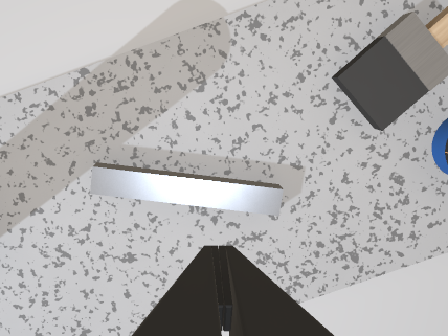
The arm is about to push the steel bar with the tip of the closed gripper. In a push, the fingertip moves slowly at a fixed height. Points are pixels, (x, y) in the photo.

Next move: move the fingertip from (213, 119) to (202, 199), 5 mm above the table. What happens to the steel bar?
It slides, and turns clockwise by about 25° (seen from above).
